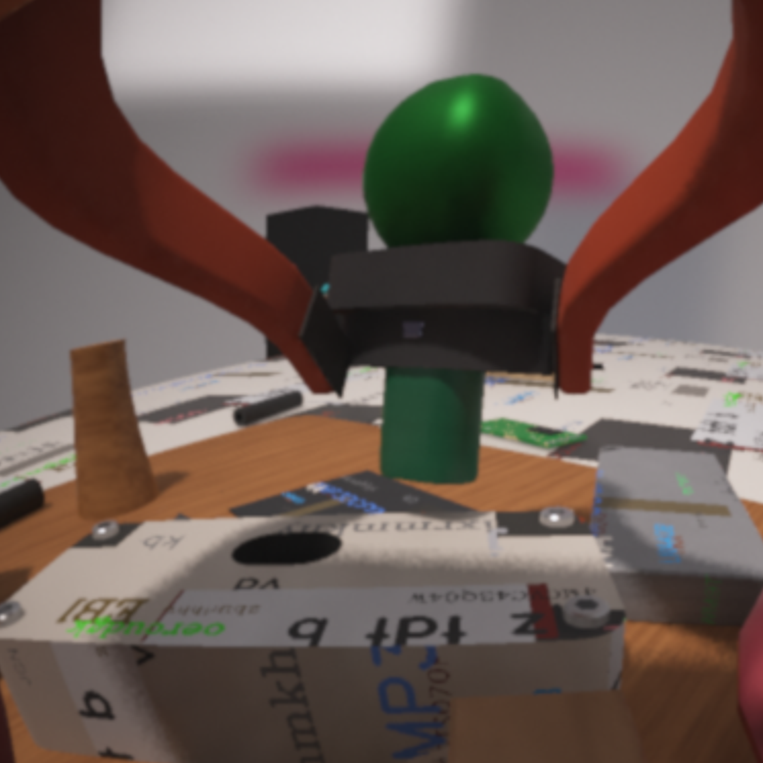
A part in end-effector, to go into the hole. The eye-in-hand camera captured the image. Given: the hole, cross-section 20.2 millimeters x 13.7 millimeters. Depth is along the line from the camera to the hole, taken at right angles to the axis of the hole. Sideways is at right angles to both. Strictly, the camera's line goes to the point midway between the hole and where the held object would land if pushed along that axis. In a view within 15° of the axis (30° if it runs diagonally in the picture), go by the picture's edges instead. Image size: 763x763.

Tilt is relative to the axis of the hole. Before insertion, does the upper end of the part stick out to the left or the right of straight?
right

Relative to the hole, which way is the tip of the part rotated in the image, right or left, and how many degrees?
Left, 5.8 degrees

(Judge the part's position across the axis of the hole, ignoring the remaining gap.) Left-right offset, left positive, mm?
-26.6 mm

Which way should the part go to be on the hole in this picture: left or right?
left

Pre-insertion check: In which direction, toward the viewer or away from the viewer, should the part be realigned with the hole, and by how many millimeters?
Toward the viewer, 9.5 mm

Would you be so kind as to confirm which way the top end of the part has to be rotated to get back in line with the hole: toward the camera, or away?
Toward

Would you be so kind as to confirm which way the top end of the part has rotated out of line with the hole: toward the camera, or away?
Away
